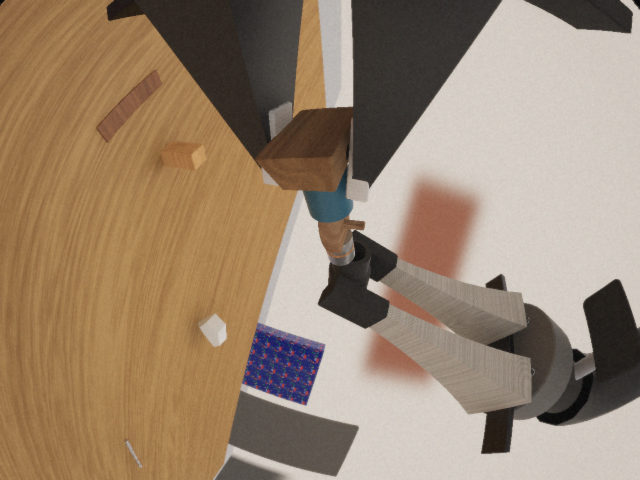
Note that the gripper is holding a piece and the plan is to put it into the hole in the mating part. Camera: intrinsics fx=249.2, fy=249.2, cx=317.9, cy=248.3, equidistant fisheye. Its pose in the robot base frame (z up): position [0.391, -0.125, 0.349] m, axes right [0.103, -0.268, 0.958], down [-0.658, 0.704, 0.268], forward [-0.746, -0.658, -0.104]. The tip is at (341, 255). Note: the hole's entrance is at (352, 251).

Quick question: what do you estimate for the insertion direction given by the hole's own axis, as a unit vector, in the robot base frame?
[-0.99, 0.00, 0.11]
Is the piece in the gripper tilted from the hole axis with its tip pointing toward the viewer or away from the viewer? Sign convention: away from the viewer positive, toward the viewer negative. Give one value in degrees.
5.4
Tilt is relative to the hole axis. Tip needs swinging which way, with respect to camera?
Toward the camera.
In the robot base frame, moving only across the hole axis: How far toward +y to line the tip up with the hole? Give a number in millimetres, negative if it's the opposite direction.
-4
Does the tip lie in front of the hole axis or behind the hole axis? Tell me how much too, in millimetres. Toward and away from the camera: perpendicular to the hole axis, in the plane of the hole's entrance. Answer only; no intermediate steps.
in front, 4 mm
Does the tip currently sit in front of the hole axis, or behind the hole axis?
in front
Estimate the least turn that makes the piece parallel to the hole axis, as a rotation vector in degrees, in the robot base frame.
[-1, -10, -6]
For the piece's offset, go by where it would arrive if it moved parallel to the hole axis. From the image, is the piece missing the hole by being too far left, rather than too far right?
Yes
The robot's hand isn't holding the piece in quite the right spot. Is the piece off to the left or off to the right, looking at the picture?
It's off to the left.
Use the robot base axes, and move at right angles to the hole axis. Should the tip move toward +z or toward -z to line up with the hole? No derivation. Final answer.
+z
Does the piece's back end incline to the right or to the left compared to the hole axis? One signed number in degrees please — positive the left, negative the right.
10.6
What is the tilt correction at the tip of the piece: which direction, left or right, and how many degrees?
Left, 10.6°
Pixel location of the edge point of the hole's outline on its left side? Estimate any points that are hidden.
(338, 249)
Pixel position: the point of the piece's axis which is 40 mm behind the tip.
(320, 161)
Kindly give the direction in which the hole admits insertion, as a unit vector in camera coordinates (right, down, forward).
[0.00, 0.68, 0.73]
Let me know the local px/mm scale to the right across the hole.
2.6
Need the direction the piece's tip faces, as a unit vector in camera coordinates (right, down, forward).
[0.20, 0.62, 0.76]
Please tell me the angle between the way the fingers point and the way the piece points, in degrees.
12.1 degrees
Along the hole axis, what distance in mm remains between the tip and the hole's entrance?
1 mm
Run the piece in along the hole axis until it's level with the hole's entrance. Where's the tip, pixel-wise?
(341, 257)
